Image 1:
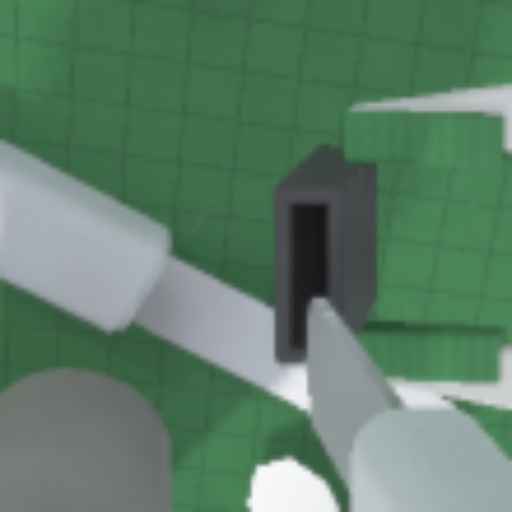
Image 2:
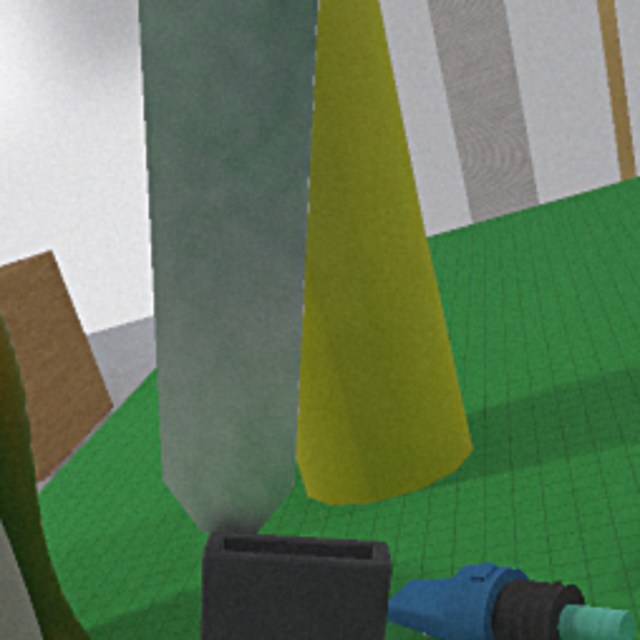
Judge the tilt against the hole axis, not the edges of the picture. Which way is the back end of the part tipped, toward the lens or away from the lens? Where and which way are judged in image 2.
Toward the lens
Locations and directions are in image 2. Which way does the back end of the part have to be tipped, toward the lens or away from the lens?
Away from the lens
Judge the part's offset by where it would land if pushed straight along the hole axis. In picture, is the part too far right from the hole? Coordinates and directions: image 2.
No
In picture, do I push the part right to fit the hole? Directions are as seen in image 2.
Yes
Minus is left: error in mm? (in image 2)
-9.4 mm
